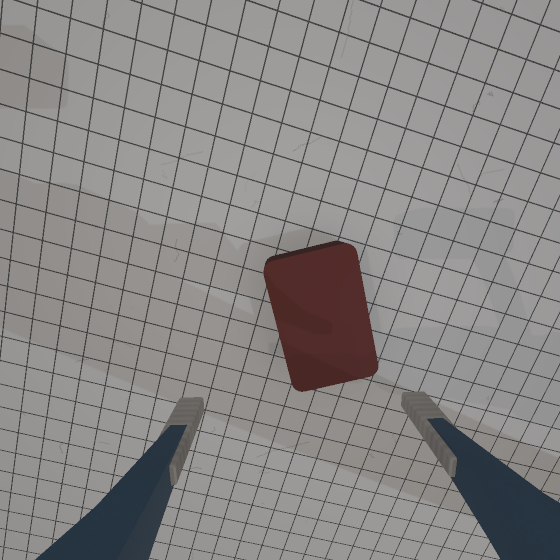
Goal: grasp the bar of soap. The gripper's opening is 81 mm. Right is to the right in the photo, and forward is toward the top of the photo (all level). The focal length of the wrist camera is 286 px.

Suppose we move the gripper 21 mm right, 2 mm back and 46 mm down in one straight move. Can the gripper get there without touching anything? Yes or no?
Yes

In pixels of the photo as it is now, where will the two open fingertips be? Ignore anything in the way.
[261, 355] and [402, 352]

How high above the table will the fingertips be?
21 mm

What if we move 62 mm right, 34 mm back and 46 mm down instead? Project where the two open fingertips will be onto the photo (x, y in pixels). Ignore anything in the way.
[331, 406] and [466, 403]

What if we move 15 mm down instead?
[212, 383] and [386, 379]

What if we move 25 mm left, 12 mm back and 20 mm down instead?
[163, 400] and [330, 396]
